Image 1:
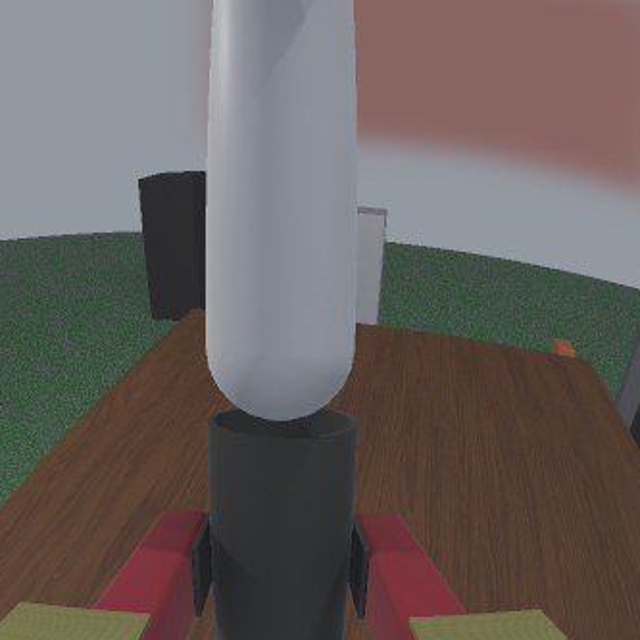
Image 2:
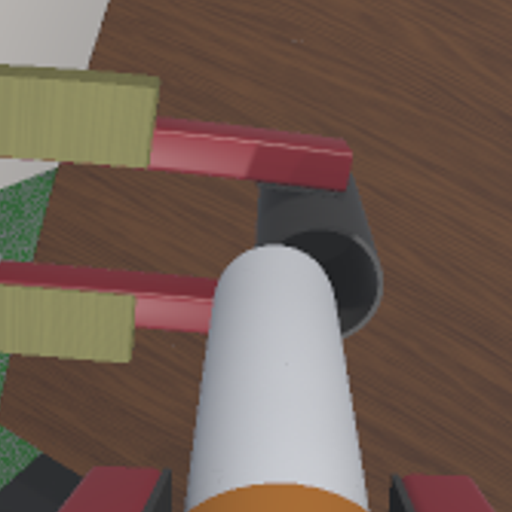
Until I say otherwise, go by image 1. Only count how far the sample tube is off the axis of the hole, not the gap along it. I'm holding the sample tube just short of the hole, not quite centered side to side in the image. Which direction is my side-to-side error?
Leftward.
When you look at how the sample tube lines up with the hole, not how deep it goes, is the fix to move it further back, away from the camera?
Yes
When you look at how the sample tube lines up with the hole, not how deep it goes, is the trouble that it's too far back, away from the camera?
No
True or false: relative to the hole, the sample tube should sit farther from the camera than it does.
True
